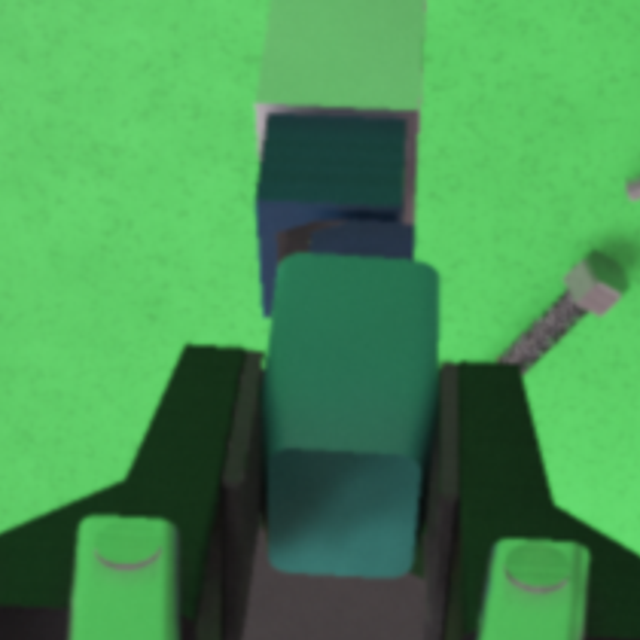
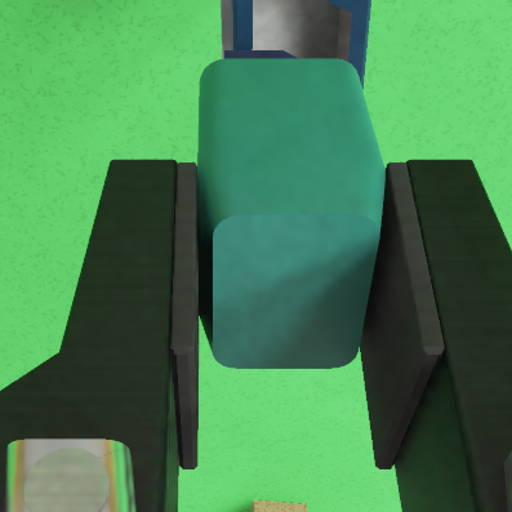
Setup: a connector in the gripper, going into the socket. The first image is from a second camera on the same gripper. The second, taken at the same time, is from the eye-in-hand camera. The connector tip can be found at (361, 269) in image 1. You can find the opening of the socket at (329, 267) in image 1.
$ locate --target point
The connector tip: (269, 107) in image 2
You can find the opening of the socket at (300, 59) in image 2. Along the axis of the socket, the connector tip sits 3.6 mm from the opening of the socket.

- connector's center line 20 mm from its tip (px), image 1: (349, 421)
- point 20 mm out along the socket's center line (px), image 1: (313, 426)
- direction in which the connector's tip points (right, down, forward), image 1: [0.01, -0.67, 0.74]
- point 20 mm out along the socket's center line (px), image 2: (320, 143)
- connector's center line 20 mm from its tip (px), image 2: (281, 218)
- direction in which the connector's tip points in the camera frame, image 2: [0.00, -0.70, 0.72]
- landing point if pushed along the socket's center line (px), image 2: (267, 93)
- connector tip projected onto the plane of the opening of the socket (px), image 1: (363, 242)
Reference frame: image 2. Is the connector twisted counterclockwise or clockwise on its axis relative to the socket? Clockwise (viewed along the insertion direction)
clockwise
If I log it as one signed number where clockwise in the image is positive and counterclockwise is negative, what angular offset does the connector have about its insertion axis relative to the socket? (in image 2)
1.8°
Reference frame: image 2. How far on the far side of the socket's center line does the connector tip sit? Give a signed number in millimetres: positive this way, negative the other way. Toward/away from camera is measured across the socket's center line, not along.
3.0
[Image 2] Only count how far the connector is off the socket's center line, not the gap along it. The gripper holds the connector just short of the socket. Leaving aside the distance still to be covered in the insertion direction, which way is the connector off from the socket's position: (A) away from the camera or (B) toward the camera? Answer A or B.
A
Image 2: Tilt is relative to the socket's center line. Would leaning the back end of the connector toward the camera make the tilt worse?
No
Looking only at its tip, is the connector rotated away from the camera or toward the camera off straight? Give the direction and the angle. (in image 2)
Toward the camera, 4.6°
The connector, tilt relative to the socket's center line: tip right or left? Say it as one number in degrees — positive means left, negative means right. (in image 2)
-1.2
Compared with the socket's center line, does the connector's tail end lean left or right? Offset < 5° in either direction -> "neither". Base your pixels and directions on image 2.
neither
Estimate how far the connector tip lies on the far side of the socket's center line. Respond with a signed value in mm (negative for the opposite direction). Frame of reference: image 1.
-4.0
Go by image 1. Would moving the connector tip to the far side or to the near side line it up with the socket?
far side
